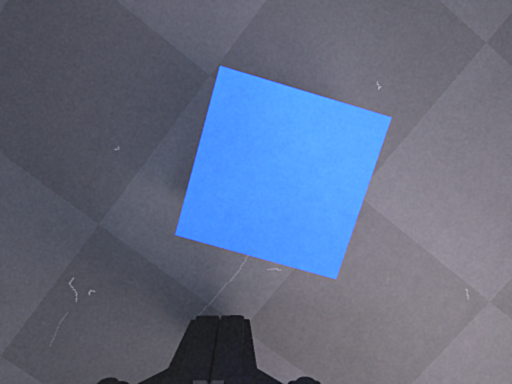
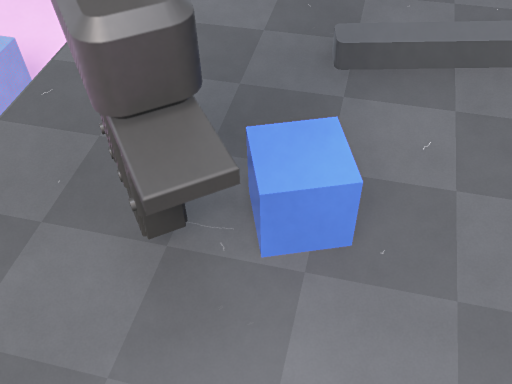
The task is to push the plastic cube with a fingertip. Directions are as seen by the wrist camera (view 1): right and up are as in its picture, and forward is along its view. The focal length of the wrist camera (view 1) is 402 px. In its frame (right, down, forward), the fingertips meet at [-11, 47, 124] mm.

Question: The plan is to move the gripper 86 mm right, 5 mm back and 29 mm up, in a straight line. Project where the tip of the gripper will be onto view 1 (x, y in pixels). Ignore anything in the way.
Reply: [507, 250]

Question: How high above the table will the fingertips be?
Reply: 11 mm

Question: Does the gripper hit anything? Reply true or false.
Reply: false
